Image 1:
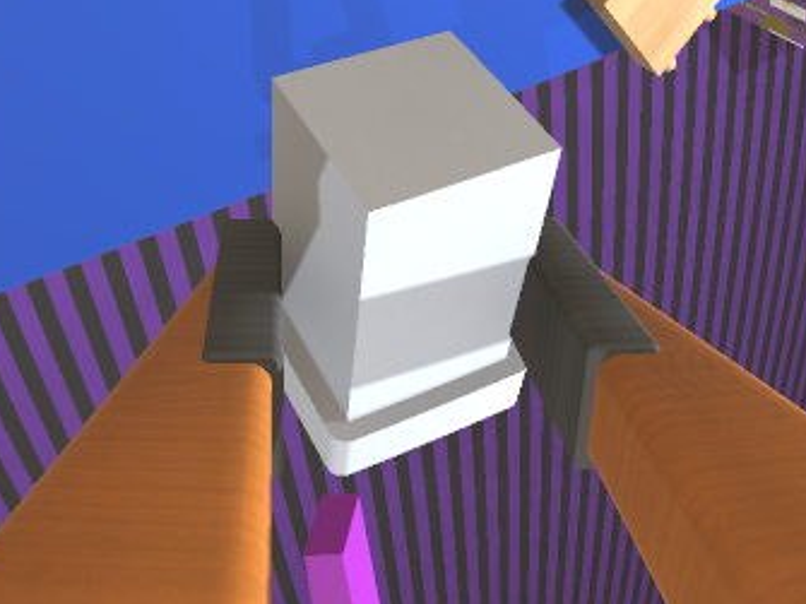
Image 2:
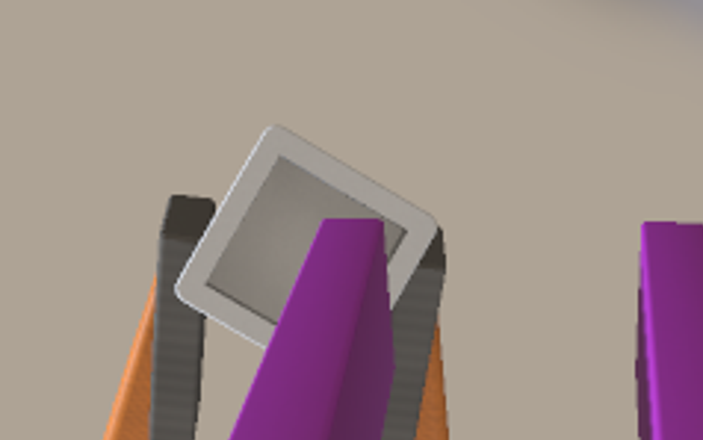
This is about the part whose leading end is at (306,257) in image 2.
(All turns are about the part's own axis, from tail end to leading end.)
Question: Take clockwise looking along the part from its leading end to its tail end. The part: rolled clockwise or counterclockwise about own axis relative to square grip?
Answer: clockwise

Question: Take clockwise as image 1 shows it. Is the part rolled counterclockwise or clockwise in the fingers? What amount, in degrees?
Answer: counterclockwise, 24 degrees
